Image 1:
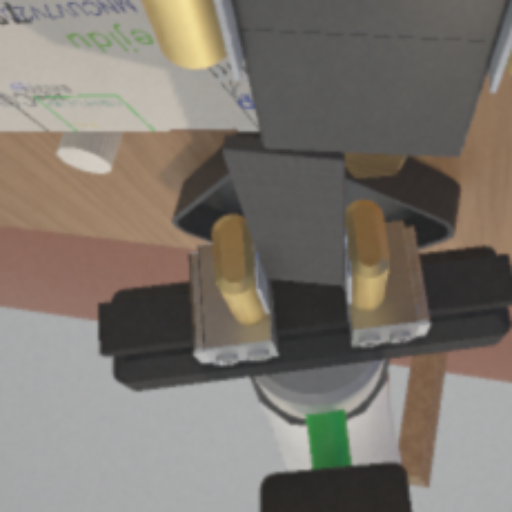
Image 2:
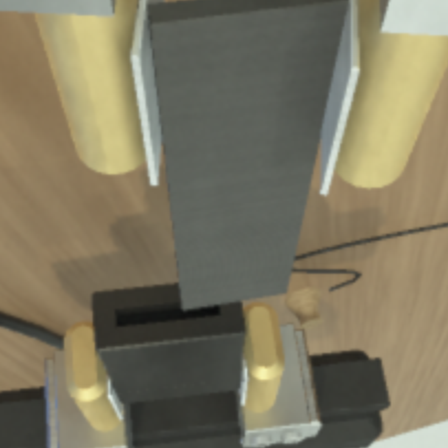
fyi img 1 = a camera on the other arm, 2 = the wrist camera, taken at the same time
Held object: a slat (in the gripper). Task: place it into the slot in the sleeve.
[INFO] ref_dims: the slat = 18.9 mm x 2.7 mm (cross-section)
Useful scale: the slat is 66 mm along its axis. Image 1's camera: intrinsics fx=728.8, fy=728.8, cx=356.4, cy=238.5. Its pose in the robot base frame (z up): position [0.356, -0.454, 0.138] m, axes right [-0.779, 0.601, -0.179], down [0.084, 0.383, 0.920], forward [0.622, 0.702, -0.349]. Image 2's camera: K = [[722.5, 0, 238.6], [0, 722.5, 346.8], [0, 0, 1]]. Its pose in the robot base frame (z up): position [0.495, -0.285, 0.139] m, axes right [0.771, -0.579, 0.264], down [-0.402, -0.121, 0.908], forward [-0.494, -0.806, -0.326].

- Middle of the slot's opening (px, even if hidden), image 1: (363, 116)
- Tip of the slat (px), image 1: (283, 147)
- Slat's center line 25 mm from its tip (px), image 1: (294, 209)
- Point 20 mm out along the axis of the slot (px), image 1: (360, 176)
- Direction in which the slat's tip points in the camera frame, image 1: [0.02, -0.35, -0.94]
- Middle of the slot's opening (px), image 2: (168, 312)
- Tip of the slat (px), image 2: (233, 295)
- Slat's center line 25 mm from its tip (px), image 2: (237, 225)
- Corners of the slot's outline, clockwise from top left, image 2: (114, 309), (218, 297), (221, 315), (116, 327)
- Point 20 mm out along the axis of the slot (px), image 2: (160, 264)
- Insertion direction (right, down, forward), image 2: [-0.03, 0.35, 0.94]
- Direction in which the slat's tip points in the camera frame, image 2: [-0.03, 0.35, 0.94]
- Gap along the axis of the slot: 8 mm
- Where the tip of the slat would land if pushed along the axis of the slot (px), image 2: (232, 312)
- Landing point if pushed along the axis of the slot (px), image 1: (279, 121)
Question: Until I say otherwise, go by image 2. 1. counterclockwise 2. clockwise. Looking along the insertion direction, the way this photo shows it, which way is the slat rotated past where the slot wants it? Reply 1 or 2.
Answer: 1
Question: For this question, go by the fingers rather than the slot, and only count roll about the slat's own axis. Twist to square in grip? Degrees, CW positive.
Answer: +13°
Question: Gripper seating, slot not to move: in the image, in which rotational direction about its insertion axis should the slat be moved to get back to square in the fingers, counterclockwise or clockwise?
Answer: Clockwise
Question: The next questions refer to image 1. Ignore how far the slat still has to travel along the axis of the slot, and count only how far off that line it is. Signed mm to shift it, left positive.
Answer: -12 mm
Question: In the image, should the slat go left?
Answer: No
